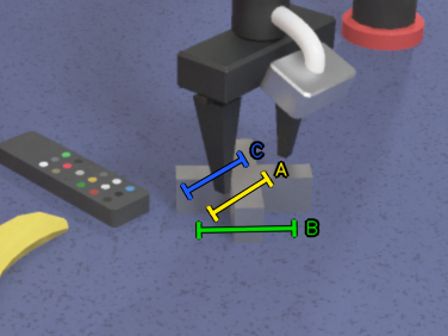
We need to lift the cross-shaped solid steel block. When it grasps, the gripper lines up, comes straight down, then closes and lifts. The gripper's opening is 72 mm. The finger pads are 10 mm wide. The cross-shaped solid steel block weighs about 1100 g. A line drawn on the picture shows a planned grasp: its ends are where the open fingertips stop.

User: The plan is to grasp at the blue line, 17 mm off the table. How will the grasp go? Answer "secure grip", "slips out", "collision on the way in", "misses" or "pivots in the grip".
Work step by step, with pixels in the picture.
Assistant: Open fingertips: (186, 191) and (242, 159)
Way in: a finger hits the cross-shaped solid steel block at (181, 174).
Answer: collision on the way in
